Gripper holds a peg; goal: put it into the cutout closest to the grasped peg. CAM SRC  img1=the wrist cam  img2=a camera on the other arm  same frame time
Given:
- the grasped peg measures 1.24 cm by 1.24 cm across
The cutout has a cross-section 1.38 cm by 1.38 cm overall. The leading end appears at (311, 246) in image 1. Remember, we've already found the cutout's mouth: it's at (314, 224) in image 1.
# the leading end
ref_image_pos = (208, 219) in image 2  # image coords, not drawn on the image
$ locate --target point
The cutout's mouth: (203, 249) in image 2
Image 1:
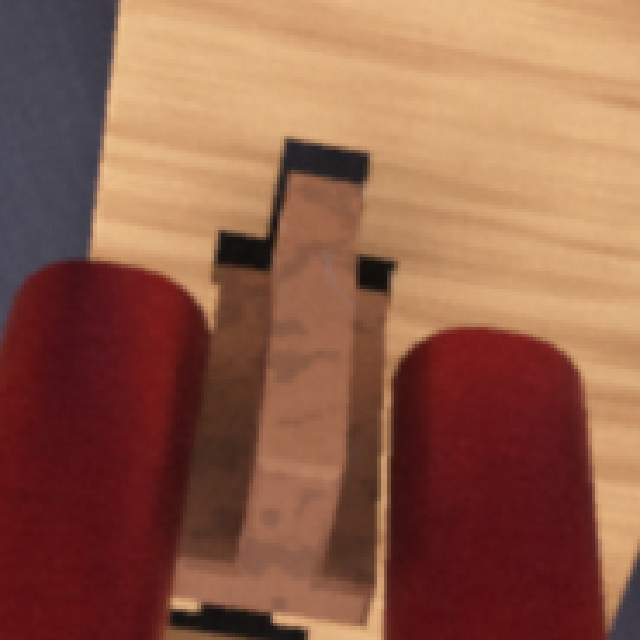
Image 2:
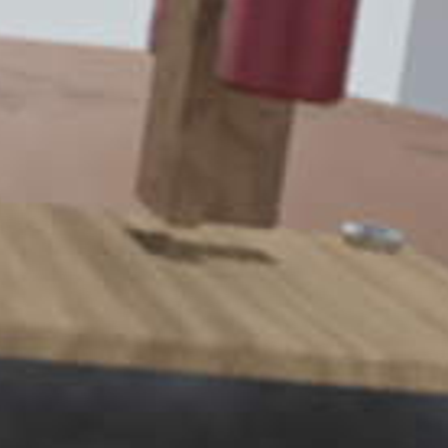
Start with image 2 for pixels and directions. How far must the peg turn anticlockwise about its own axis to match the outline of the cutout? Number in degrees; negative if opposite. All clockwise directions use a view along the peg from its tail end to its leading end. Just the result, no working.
0
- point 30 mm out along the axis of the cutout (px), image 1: (289, 483)
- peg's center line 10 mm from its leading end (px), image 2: (223, 119)
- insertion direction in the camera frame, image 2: [-0.15, 0.99, 0.05]
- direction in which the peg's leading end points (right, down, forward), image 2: [-0.15, 0.99, 0.05]
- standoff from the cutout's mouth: 3.0 mm
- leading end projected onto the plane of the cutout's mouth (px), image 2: (203, 249)
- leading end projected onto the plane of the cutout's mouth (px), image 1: (314, 224)
